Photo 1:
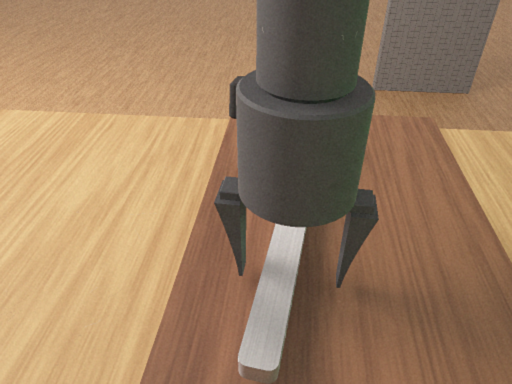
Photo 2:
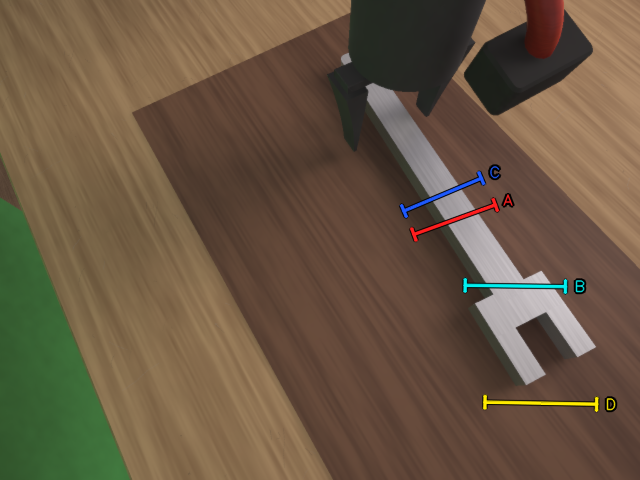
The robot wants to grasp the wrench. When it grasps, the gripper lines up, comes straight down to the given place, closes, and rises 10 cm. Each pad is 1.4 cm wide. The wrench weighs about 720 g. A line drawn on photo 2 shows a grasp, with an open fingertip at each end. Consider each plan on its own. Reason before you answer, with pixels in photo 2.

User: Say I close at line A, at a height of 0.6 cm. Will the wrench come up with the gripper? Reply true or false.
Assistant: Open fingertips: [413, 234] and [495, 204]
Way in: clear.
The fingers overlap it by 0.7 cm from their tips.
Width at the pads: 2.3 cm
Once gripped, the pads press on it head-on.
Weight: about 720 g
Center of mass: [445, 200], 1.5 cm horizontally from the middle of where it's gripped
The pads can hold that.
Answer: true

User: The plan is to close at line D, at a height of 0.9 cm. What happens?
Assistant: Open fingertips: [484, 402] and [596, 404]
Way in: clear.
Between the pads: nothing. They close 0.2 cm to the side of it.
Answer: The fingers miss it, and close on air.
